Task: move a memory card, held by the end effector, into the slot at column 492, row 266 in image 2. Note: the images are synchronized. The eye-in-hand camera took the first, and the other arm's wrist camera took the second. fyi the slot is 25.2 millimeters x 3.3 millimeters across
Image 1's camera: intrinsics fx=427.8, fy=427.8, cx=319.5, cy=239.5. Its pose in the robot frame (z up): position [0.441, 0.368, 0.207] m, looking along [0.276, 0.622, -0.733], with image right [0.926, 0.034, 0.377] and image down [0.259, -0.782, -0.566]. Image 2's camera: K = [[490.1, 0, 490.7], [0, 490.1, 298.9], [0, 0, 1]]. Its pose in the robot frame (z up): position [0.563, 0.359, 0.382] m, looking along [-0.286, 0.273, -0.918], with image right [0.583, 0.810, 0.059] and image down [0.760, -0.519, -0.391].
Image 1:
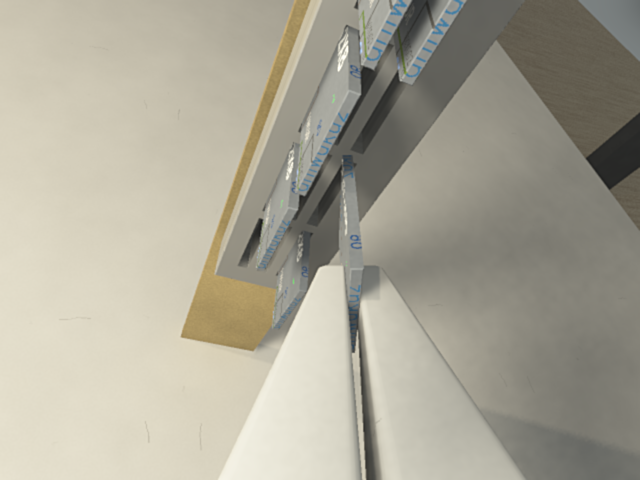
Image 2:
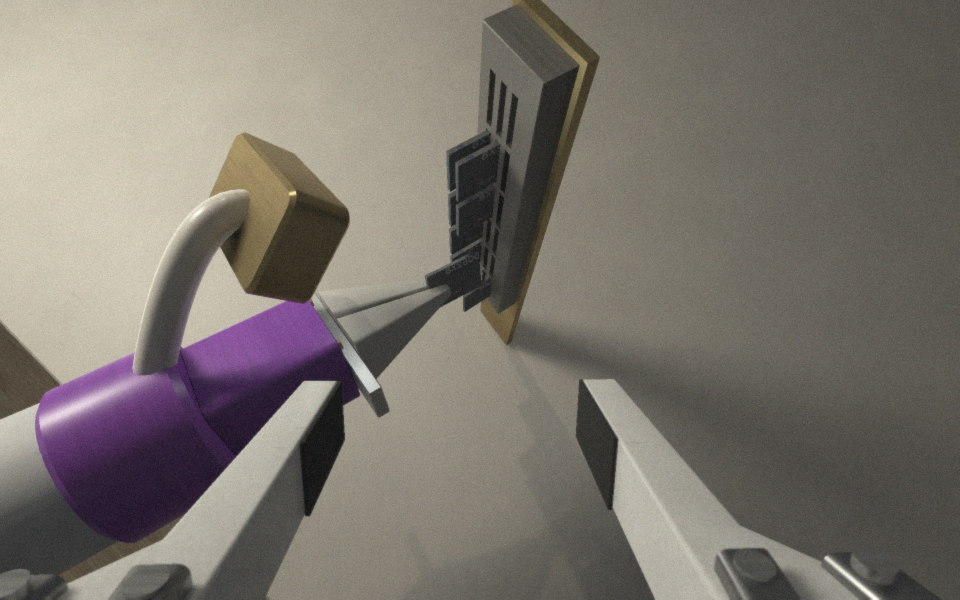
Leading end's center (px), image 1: (345, 200)
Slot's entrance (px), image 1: (329, 196)
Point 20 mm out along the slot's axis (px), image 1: (327, 259)
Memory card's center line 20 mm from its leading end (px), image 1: (349, 265)
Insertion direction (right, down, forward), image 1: [0.03, -0.78, 0.62]
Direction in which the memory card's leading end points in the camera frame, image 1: [0.00, -0.69, 0.72]
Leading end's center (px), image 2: (479, 268)
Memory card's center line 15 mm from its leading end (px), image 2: (456, 279)
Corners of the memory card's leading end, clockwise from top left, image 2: (476, 249), (478, 251), (481, 285), (479, 283)
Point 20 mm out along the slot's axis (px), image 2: (463, 285)
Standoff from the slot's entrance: 9.4 mm
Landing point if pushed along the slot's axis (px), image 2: (493, 259)
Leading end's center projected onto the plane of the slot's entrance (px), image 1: (344, 171)
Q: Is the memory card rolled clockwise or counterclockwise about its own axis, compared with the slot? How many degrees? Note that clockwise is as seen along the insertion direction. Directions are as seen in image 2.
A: 22 deg counterclockwise
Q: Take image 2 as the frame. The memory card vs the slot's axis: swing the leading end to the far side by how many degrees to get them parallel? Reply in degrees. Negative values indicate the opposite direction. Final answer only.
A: -7
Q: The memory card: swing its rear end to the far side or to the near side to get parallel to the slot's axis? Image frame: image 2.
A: Far side
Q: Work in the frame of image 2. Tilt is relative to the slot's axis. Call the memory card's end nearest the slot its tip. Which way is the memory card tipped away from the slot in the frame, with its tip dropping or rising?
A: dropping
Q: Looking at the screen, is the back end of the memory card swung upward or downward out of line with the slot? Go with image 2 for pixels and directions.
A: upward
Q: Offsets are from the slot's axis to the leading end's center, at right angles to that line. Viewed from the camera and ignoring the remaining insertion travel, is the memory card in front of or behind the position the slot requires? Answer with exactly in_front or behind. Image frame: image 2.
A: in_front
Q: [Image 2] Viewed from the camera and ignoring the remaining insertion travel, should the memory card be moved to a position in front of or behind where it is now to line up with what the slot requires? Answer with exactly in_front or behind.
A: behind
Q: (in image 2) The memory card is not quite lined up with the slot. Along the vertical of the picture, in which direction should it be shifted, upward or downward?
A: Downward
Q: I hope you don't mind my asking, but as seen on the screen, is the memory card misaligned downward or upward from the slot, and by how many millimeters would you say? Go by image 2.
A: Upward, 3.2 mm
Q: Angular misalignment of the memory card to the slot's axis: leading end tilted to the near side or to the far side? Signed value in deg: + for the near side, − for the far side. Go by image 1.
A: -8
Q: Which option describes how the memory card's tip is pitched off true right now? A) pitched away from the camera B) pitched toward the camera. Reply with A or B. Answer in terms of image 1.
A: A
